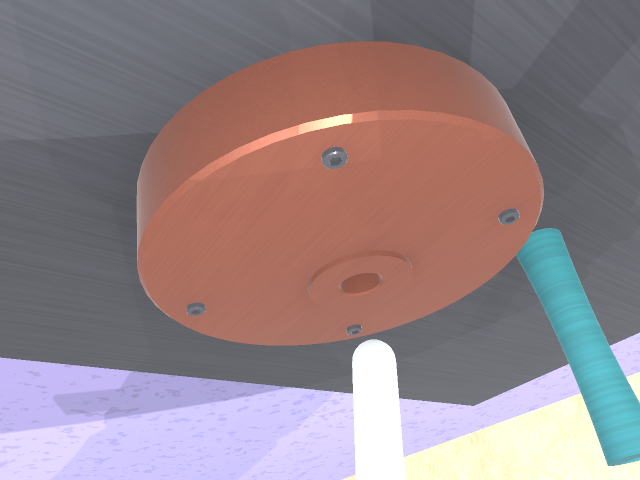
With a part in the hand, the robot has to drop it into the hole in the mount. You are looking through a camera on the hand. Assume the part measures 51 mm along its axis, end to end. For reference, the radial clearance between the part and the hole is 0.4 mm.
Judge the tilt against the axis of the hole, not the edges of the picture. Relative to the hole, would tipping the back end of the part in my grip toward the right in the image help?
Yes
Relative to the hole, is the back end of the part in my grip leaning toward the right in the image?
No
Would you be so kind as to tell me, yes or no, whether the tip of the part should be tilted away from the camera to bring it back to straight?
No
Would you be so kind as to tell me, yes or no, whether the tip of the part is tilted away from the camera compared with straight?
Yes
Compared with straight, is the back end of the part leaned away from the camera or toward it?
Toward the camera
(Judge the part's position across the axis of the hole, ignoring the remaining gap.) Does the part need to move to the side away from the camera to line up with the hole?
Yes
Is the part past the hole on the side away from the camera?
No
